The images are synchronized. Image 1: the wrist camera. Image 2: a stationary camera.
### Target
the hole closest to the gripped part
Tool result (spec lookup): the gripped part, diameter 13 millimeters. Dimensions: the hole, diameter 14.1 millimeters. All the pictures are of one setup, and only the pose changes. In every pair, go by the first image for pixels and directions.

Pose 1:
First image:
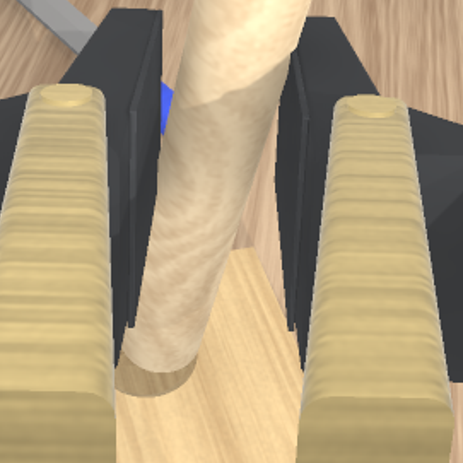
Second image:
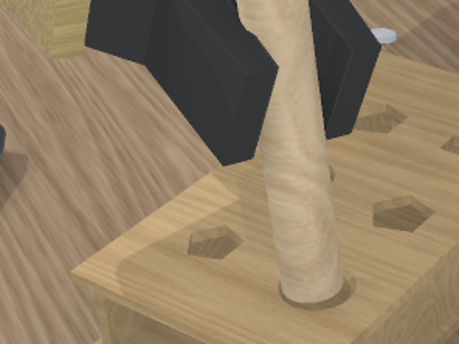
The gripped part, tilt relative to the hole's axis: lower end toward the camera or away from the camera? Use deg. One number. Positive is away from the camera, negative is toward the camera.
2
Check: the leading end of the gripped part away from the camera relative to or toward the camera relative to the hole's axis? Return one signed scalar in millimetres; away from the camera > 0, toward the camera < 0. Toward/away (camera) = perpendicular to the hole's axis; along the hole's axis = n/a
2
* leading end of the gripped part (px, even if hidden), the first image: x=159, y=339
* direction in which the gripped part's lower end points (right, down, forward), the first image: [-0.23, 0.75, 0.62]

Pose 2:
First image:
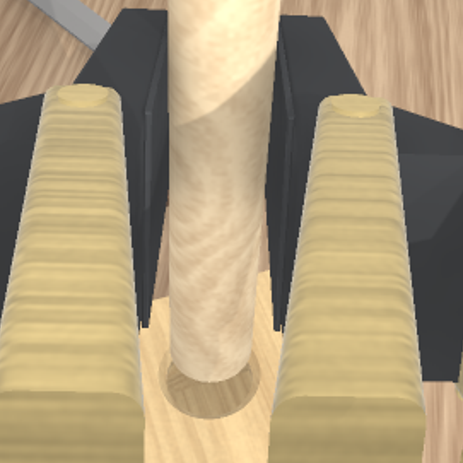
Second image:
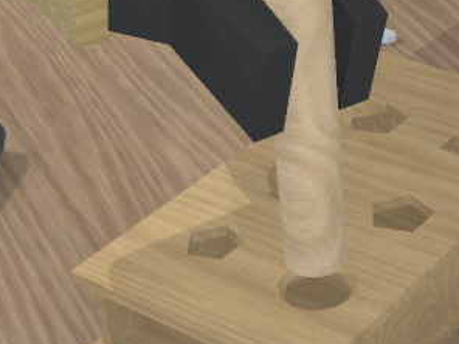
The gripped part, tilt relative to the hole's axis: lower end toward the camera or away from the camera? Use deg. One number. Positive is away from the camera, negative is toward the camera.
0
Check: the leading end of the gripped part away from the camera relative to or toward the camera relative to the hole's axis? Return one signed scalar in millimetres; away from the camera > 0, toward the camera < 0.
0
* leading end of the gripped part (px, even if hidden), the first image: x=210, y=350
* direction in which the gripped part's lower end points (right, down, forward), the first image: [-0.07, 0.78, 0.62]

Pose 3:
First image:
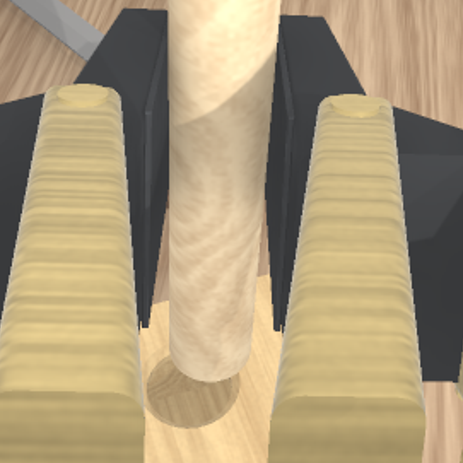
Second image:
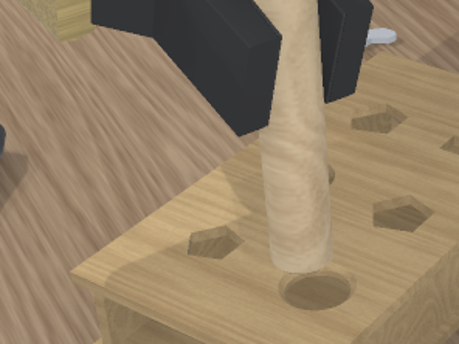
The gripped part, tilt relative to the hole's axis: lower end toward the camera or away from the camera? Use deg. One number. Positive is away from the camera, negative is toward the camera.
0
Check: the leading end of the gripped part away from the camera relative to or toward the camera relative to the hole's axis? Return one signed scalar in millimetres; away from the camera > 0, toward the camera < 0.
0
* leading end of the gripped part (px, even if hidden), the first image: x=210, y=349
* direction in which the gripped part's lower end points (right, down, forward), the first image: [-0.07, 0.78, 0.62]

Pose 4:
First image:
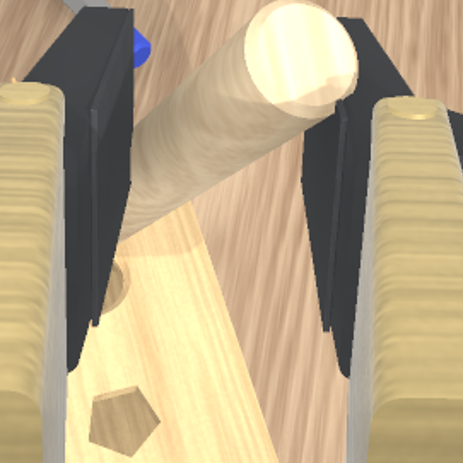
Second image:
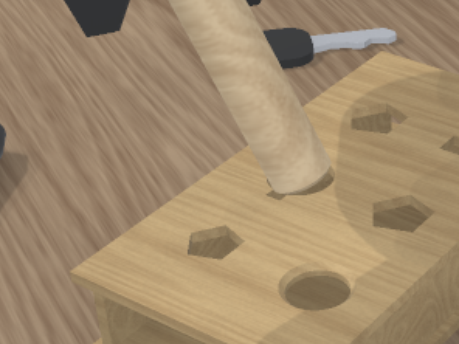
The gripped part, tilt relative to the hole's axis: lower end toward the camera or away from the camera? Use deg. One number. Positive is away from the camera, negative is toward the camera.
20
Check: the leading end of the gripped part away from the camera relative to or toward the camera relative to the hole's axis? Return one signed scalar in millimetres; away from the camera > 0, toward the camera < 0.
-2
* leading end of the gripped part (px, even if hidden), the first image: x=93, y=214
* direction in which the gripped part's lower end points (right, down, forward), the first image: [-0.43, 0.33, 0.84]
